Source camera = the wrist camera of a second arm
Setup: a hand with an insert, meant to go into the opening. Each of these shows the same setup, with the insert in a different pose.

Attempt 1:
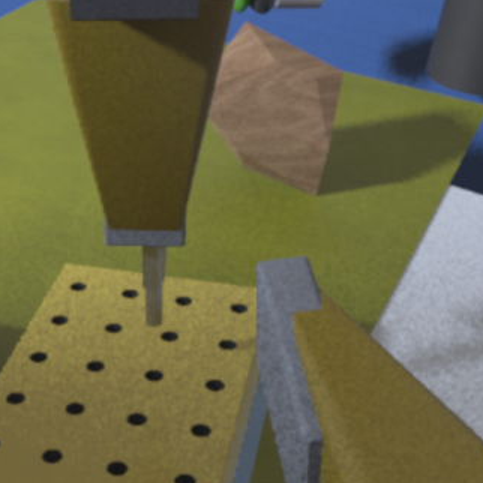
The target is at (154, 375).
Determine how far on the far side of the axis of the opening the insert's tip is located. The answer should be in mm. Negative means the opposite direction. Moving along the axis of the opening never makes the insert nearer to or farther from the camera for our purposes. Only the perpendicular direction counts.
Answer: 0

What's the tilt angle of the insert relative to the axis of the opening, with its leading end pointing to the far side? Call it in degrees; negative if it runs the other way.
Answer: 0

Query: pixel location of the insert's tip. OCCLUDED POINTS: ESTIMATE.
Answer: (154, 322)

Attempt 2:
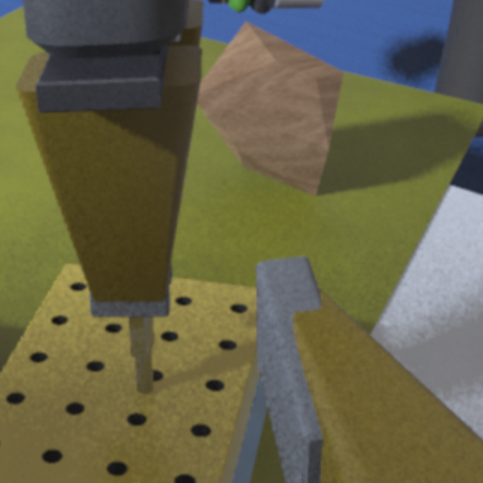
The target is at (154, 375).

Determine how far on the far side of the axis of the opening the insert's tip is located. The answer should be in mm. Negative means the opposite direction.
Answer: -7

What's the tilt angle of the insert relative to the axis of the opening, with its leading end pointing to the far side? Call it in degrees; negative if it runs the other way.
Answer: -2

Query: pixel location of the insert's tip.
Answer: (144, 388)

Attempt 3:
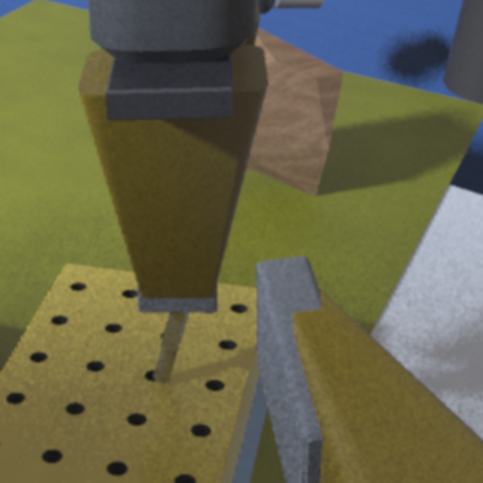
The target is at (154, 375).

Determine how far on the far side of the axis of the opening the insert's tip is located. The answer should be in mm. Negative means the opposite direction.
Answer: -3

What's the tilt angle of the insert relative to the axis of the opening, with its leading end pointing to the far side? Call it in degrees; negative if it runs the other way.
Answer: 1

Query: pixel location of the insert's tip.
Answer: (161, 378)

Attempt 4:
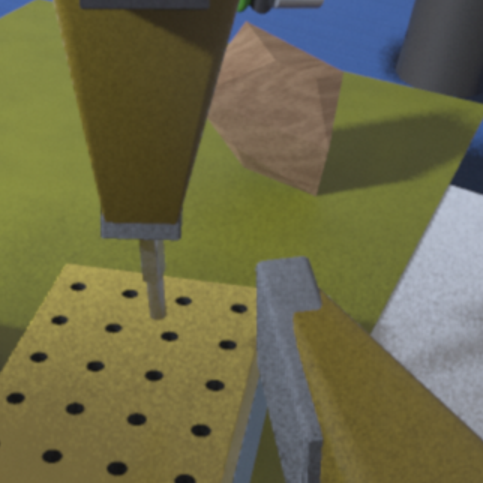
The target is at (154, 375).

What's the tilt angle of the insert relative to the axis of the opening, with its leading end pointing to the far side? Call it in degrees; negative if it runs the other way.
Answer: 0

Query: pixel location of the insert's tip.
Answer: (158, 315)

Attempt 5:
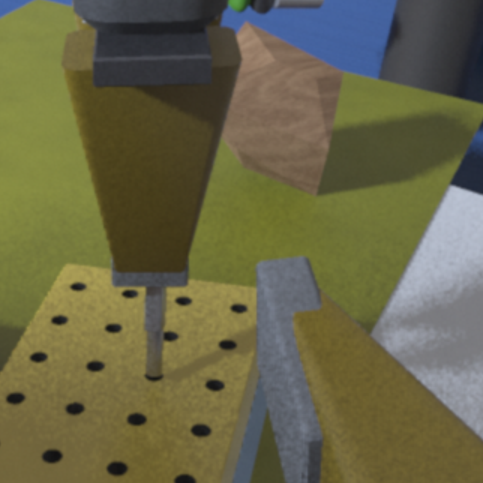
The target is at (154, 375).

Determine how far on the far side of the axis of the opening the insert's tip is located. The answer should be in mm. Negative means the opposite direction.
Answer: -4

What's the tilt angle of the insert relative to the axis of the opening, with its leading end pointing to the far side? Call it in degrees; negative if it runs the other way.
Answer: -19

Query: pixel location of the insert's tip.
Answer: (154, 373)

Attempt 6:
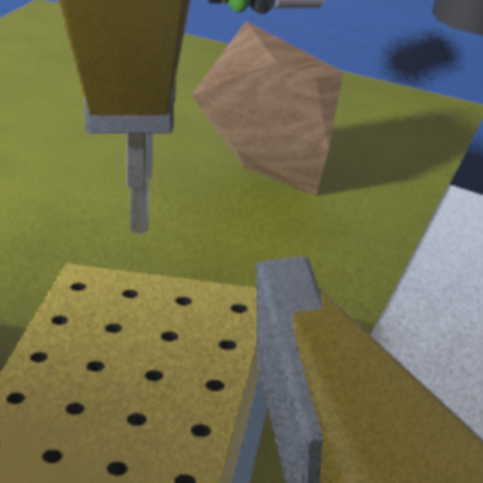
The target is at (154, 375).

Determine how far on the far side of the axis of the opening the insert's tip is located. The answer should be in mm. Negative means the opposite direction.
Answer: -6

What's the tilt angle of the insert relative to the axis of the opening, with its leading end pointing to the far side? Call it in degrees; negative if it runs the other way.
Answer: -2

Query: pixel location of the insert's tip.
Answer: (139, 229)

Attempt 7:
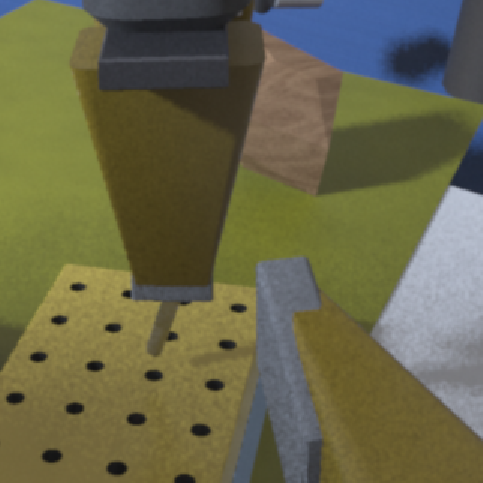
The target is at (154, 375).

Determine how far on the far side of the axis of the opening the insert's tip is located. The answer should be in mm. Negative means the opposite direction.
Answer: 0

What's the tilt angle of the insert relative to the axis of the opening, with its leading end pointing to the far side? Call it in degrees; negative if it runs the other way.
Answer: 11

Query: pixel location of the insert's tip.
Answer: (153, 350)

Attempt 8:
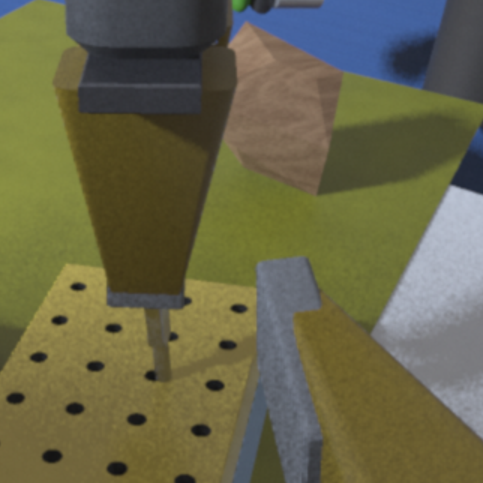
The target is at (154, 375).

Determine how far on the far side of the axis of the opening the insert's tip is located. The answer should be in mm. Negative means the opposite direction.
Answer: -1

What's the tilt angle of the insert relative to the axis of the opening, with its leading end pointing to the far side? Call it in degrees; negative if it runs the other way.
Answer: -1

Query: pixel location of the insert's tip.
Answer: (163, 377)
